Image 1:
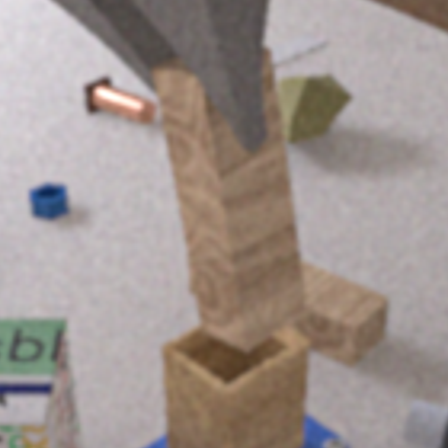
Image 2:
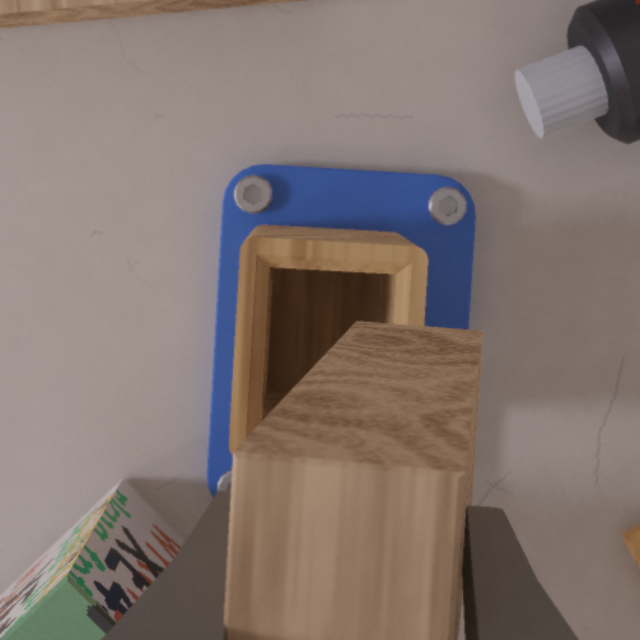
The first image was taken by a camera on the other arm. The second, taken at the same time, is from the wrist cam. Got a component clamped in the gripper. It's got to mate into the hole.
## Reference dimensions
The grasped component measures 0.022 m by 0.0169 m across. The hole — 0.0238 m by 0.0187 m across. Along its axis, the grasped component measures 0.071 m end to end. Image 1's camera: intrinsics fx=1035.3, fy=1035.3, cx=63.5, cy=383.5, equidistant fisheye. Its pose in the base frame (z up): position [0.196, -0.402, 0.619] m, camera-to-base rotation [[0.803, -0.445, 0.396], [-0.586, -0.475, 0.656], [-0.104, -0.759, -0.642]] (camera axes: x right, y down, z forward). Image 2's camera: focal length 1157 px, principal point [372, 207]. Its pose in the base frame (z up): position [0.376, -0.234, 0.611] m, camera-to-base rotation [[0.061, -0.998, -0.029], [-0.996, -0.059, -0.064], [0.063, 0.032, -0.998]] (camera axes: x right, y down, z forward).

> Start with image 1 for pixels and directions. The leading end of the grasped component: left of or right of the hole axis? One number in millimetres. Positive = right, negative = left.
+5
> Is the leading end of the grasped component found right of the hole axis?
Yes
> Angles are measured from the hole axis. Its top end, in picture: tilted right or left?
left
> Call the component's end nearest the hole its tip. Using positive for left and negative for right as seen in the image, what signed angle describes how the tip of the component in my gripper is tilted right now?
-8°
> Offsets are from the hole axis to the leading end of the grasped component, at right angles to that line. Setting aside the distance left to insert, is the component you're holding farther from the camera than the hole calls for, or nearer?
Nearer
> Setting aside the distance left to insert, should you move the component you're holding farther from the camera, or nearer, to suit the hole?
Farther
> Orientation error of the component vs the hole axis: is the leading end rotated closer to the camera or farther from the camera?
Closer
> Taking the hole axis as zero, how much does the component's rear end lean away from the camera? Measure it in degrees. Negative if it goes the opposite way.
+7
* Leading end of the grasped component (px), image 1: [254, 323]
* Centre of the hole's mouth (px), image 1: [236, 344]
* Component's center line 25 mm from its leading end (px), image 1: [241, 235]
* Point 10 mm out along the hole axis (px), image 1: [236, 315]
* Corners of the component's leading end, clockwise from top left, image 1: [201, 331], [262, 296], [307, 314], [246, 352]
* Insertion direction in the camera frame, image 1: [0.10, 0.76, 0.64]
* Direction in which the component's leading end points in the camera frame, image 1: [0.22, 0.82, 0.52]
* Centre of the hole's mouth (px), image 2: [328, 352]
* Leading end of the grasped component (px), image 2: [414, 407]
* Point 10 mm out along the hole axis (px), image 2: [330, 364]
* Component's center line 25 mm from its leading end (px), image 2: [397, 454]
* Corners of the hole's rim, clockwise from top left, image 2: [269, 268], [397, 275], [387, 436], [259, 430]
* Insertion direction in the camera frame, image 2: [-0.06, -0.03, 1.00]
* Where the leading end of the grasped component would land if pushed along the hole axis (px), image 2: [404, 385]
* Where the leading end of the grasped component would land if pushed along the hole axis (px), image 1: [253, 370]
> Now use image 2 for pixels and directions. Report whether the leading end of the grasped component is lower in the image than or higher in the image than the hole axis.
Lower
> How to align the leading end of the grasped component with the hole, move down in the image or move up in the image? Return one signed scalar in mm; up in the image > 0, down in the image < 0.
+5
